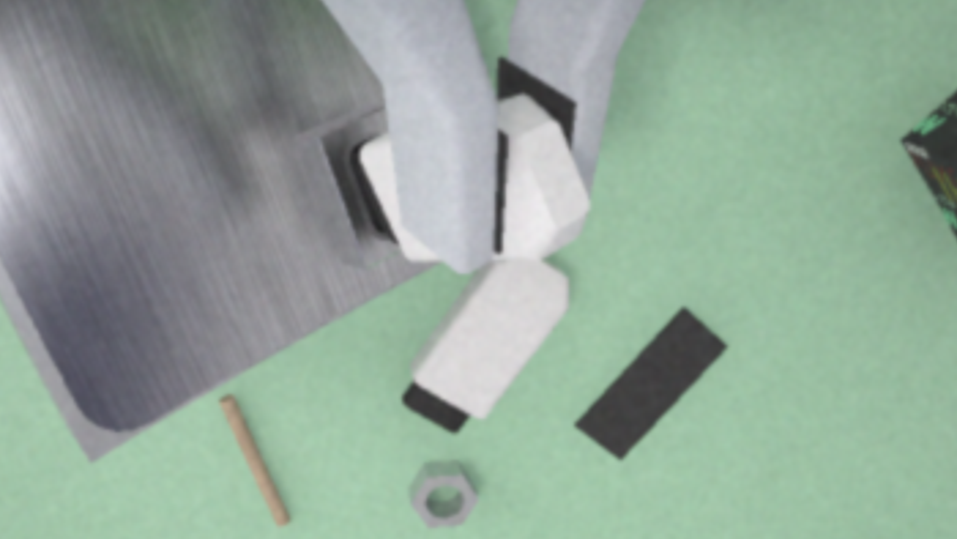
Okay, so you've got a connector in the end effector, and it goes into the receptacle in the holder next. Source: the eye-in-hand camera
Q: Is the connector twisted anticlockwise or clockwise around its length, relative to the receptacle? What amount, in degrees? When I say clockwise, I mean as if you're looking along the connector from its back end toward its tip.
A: Anticlockwise, 2°
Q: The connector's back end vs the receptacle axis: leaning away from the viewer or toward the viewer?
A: Toward
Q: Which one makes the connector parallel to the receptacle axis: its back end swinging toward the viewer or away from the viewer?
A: Away
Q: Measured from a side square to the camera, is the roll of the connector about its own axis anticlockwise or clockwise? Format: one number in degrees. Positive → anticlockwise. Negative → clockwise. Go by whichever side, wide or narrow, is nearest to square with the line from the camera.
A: +18
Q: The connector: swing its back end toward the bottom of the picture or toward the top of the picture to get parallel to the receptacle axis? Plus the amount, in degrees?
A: Down, 7°
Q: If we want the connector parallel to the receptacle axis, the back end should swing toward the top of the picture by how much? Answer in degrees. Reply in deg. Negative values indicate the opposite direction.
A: -7
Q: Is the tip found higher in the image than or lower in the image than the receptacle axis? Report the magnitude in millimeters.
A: Lower, 1.8 mm
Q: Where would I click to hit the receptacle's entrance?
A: (378, 186)
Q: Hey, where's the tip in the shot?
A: (388, 197)
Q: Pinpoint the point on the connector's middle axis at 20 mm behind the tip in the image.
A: (444, 189)
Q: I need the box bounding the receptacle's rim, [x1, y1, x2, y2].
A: [345, 133, 410, 239]
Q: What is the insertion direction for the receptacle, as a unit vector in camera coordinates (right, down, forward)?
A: [-0.57, -0.30, 0.77]
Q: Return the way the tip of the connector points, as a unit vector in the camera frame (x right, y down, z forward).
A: [-0.54, -0.18, 0.82]
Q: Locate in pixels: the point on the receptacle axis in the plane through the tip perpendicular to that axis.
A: (384, 187)
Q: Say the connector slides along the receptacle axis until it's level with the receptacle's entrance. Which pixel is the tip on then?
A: (381, 196)
